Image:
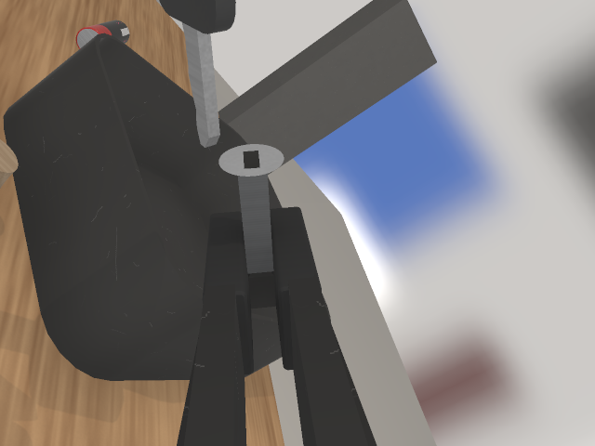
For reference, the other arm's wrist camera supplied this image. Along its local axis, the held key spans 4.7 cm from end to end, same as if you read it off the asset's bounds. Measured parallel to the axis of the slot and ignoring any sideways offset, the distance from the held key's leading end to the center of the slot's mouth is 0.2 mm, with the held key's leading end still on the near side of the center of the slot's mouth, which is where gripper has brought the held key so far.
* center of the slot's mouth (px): (251, 159)
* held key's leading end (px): (208, 144)
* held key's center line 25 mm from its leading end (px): (193, 13)
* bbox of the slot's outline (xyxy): [243, 150, 260, 169]
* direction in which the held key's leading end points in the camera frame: [0.00, 0.81, 0.59]
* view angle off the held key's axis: 63 degrees
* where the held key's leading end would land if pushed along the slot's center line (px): (208, 145)
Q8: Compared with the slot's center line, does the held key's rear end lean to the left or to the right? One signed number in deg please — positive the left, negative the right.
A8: -1
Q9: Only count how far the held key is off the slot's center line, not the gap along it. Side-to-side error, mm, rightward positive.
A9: -8 mm
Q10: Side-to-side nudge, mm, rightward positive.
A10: 8 mm
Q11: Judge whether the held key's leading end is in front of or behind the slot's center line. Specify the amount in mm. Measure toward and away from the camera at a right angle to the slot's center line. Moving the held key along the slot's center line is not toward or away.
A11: behind, 8 mm
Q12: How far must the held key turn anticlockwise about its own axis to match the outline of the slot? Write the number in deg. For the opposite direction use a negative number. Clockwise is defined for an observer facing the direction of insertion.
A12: -29
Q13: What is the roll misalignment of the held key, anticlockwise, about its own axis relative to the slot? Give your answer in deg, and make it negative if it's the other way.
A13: +29
